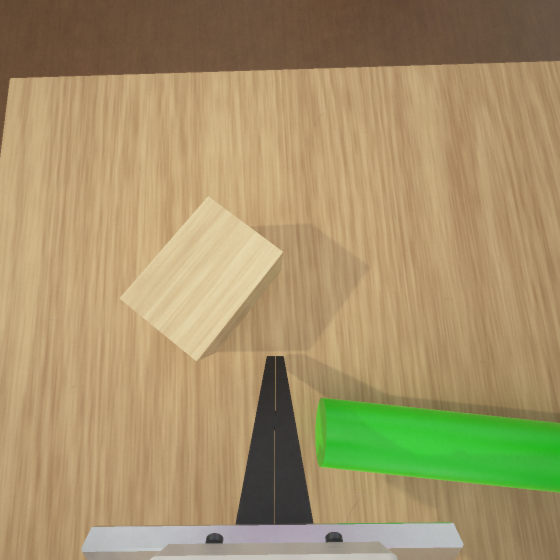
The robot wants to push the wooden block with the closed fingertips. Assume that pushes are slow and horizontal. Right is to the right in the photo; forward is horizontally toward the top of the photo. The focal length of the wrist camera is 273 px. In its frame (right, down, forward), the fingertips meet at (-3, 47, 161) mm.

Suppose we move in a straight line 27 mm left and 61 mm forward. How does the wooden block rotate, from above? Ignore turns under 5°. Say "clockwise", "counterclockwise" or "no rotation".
counterclockwise
